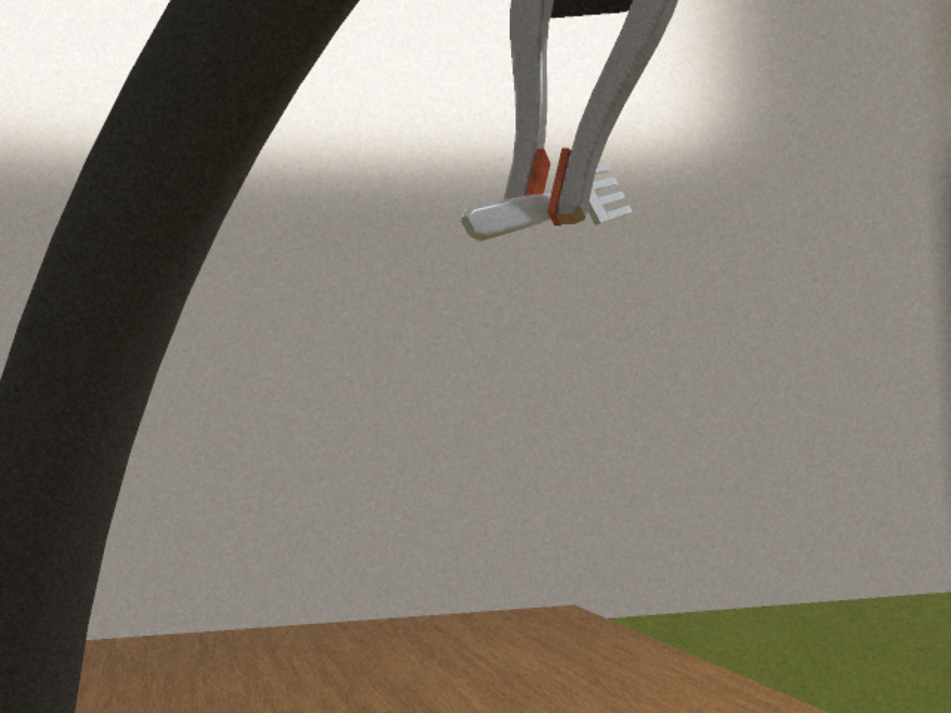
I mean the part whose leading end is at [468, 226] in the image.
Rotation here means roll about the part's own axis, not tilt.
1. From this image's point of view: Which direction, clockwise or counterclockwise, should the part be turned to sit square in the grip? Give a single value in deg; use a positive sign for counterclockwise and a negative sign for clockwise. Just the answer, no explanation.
-28
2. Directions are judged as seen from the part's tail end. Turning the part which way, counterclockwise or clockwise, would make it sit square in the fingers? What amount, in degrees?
28 deg counterclockwise
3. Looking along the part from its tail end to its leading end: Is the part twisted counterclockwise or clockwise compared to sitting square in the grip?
clockwise
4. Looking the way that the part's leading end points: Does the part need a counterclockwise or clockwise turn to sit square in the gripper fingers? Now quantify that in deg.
28 deg counterclockwise
